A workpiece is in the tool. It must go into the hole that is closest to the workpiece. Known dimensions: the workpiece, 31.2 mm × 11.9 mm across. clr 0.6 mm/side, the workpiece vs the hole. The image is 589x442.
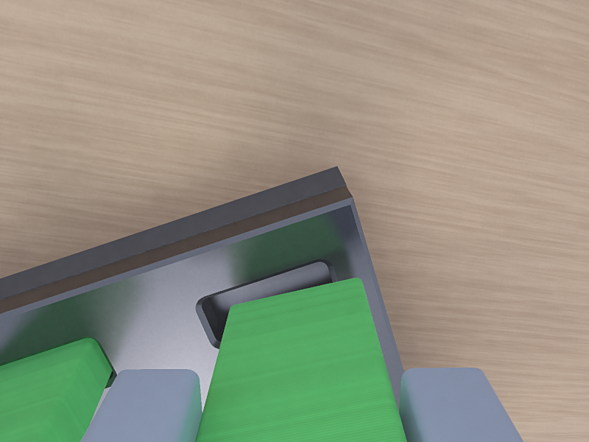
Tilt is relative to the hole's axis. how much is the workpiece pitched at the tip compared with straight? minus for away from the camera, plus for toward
-2°
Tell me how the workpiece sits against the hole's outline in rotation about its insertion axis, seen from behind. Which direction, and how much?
Clockwise, 4 degrees
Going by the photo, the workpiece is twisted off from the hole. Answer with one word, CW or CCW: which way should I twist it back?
CCW
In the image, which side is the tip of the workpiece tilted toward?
Right
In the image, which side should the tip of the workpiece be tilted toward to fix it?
Left
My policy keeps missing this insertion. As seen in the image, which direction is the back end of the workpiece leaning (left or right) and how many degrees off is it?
Left, 5 degrees
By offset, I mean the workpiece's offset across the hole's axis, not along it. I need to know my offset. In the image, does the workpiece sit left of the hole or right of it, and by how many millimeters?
Right of it, 6.7 mm
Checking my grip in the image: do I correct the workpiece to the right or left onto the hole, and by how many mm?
Left, 6.7 mm
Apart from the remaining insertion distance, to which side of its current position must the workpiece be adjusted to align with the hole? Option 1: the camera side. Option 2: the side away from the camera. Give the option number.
2
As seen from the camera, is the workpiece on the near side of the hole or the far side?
near
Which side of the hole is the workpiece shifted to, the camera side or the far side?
The camera side, 1.1 mm.
